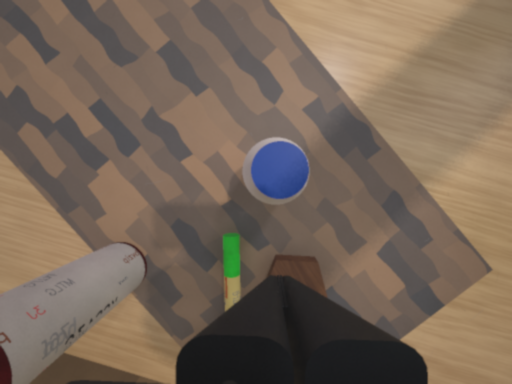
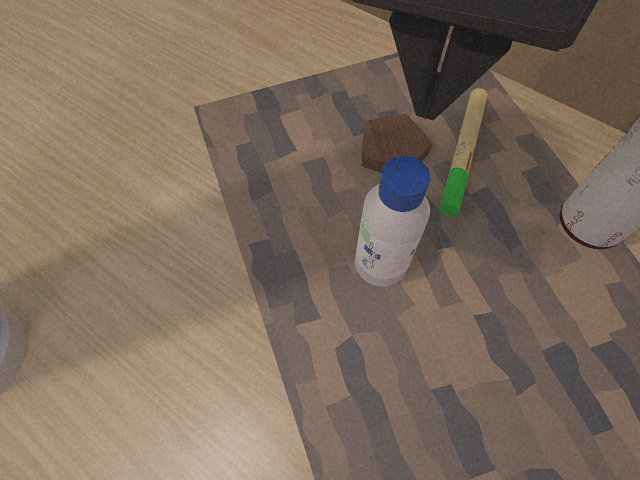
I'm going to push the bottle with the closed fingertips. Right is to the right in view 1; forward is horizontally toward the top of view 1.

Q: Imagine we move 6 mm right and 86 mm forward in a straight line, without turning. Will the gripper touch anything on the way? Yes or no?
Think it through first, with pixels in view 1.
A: Path of the gripper's tip: (279, 284) to (292, 128)
Height above the table: 105 mm to 105 mm
After 42 mm, a finger hits the bottle at (281, 198).
Answer: Yes
